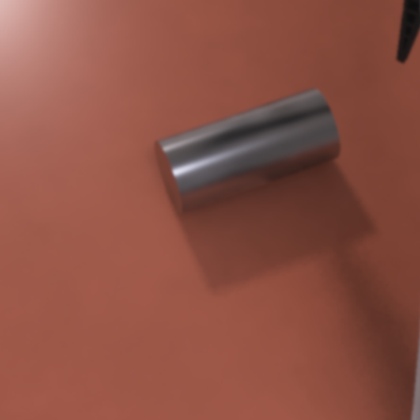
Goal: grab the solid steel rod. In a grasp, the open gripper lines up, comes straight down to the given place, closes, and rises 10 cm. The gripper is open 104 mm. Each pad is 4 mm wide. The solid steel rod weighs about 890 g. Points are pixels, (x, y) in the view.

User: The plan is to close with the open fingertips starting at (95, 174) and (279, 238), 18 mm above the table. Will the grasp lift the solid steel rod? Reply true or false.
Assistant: false
